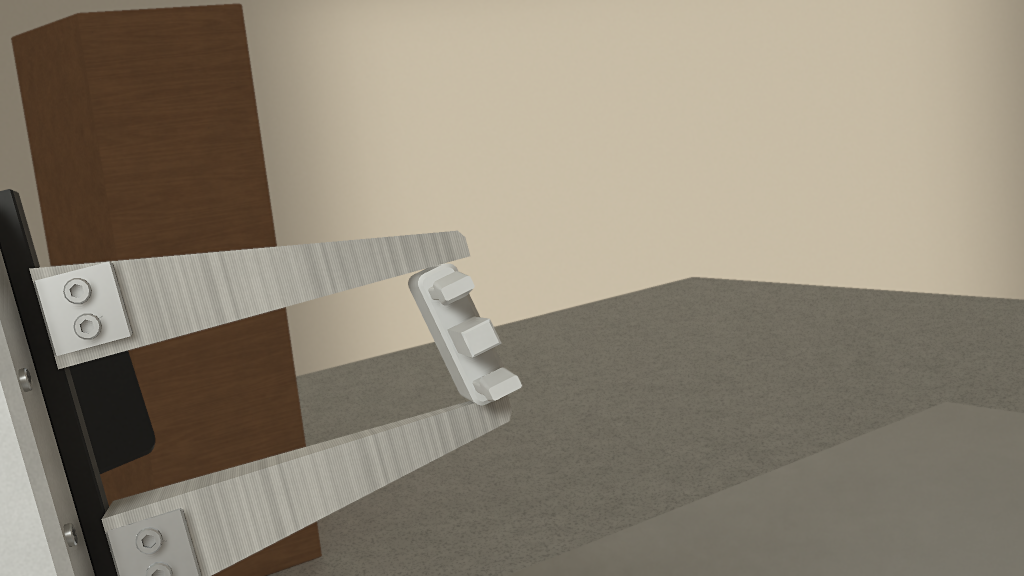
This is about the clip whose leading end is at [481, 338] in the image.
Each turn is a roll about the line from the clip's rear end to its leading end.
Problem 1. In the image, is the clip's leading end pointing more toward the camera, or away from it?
toward
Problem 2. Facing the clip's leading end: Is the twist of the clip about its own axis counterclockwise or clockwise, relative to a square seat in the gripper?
counterclockwise
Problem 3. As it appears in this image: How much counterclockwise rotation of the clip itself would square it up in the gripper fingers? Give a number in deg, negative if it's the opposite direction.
-10
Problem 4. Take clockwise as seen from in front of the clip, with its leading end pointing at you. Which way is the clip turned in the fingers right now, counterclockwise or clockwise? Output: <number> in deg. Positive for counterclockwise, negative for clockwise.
10
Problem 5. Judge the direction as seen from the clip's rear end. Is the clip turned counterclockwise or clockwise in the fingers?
clockwise
